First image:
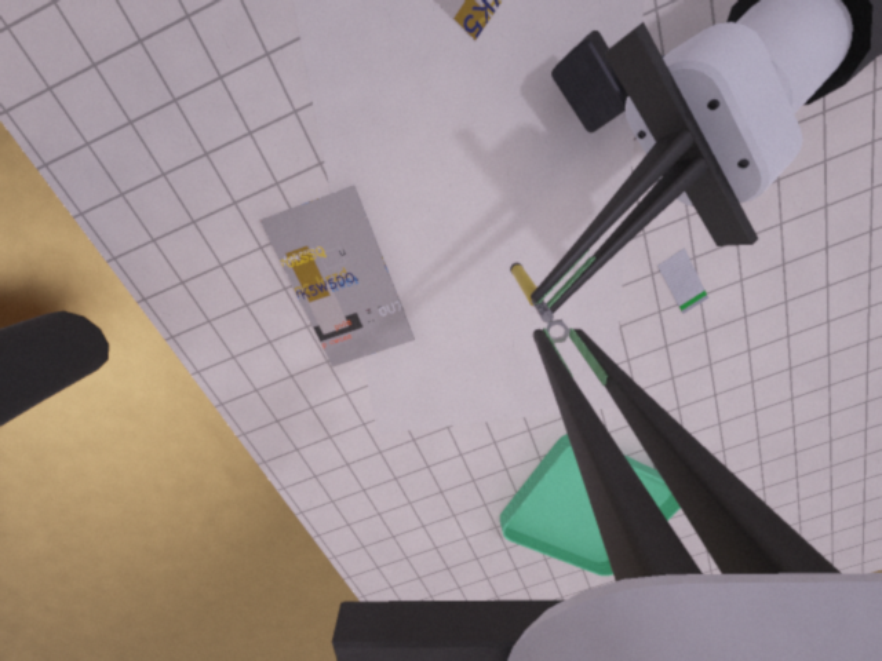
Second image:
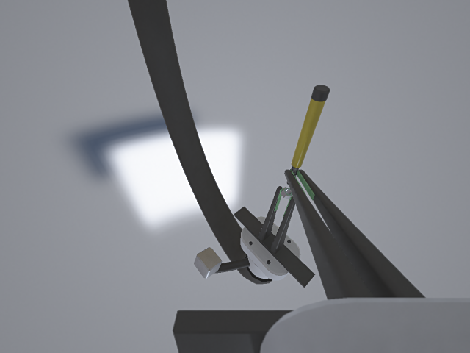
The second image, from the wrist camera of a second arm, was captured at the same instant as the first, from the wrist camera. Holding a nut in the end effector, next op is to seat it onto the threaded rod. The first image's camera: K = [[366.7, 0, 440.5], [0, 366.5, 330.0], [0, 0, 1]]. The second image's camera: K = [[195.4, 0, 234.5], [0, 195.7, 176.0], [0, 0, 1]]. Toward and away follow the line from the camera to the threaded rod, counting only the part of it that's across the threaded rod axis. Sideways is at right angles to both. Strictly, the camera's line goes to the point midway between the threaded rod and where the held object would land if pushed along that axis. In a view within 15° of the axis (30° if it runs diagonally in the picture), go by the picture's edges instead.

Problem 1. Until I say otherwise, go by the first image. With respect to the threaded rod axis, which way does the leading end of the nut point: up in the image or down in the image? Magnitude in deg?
Unclear from this view: somewhere between 3 degrees up and 28 degrees down. I'd look again from closer, or from another side.
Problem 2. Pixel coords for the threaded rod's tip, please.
[547, 317]
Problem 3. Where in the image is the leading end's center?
[556, 330]
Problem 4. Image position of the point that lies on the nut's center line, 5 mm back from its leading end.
[557, 332]
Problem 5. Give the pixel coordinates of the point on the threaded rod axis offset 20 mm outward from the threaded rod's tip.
[559, 335]
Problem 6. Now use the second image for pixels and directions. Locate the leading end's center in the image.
[288, 191]
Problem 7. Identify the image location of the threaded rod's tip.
[289, 183]
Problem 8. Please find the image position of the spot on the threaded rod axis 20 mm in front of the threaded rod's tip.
[285, 196]
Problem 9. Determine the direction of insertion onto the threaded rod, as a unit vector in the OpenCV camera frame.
[0.00, -0.65, -0.76]
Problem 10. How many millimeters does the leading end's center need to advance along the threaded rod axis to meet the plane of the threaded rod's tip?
12.6 mm
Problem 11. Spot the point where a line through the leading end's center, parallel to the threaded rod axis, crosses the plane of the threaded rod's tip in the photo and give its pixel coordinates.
[291, 183]
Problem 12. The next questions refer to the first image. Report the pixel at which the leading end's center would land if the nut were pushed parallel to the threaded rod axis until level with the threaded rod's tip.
[549, 319]
